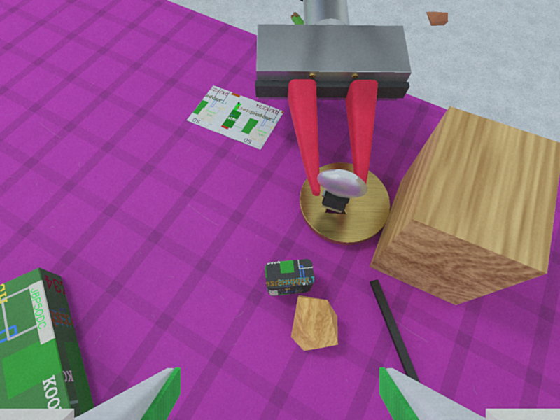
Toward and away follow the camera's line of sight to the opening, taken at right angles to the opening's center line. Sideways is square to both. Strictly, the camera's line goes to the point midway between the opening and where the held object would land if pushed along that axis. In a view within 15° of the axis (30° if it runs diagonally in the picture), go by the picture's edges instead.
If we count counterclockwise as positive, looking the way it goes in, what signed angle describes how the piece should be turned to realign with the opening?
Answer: 16.1°

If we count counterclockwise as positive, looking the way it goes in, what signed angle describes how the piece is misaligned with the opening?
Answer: -16.1°

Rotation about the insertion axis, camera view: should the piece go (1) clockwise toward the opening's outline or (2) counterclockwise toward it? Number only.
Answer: 2

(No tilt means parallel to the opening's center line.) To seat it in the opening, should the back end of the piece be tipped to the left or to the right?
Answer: left

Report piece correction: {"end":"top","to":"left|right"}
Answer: {"end":"top","to":"left"}

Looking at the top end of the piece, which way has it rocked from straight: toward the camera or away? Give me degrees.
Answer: Toward the camera, 1.9°

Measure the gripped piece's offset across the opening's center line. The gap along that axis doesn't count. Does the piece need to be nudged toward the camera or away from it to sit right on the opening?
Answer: Away from it

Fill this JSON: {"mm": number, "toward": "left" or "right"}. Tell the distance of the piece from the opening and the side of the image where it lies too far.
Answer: {"mm": 3.3, "toward": "left"}

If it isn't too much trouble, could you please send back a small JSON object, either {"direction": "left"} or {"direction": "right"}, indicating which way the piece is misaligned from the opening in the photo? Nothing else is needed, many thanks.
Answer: {"direction": "left"}

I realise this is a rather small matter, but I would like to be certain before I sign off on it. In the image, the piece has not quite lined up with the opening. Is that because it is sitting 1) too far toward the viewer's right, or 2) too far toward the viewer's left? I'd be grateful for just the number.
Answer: 2
